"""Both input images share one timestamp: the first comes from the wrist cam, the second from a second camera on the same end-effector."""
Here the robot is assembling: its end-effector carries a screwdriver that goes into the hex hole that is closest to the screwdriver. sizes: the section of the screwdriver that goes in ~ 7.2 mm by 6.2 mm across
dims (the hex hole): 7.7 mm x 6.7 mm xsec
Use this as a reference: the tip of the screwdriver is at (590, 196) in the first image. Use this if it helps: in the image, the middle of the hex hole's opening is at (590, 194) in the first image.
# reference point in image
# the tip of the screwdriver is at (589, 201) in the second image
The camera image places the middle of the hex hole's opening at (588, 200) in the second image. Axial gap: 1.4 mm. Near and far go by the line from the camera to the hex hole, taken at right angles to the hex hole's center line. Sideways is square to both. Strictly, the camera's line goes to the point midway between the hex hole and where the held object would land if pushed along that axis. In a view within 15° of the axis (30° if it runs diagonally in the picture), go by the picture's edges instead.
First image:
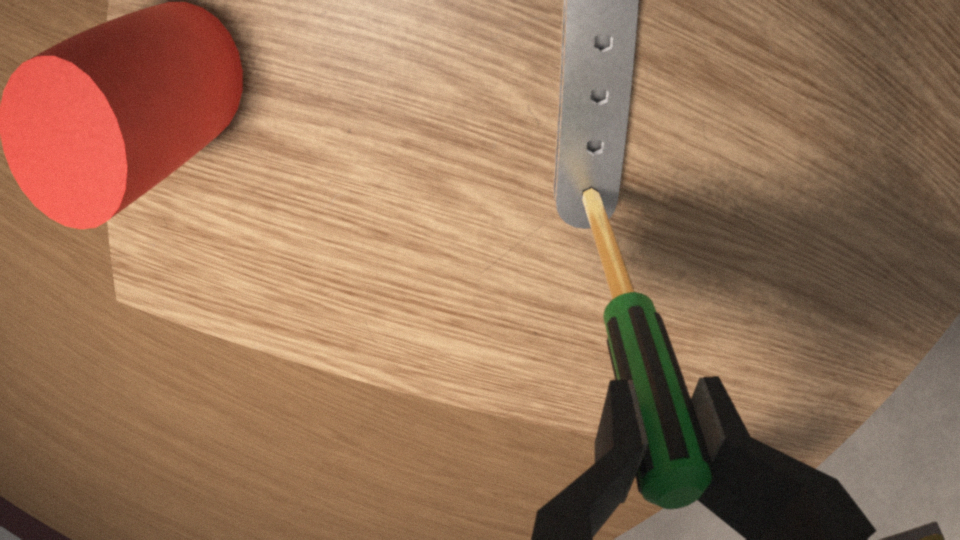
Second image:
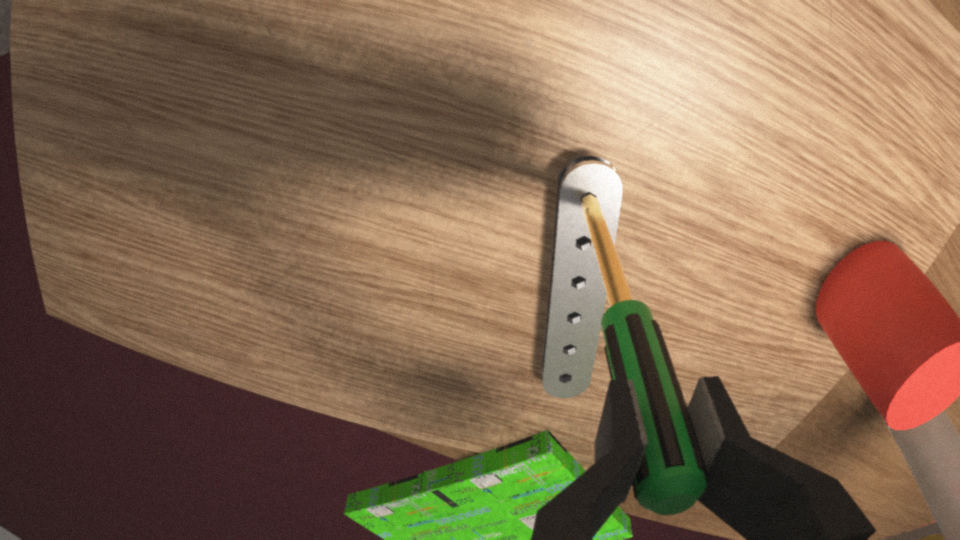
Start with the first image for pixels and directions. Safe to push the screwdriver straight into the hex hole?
Yes. It's lined up and straight, so slide it straight in.
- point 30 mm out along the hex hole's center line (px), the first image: (603, 232)
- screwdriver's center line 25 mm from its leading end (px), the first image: (601, 227)
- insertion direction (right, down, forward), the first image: [0.03, -0.57, 0.82]
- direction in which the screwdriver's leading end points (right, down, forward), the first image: [0.03, -0.57, 0.82]
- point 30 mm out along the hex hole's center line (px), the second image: (600, 238)
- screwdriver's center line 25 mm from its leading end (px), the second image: (599, 233)
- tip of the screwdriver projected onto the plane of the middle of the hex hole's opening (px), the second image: (588, 200)
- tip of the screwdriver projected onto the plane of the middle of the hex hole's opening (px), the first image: (589, 194)
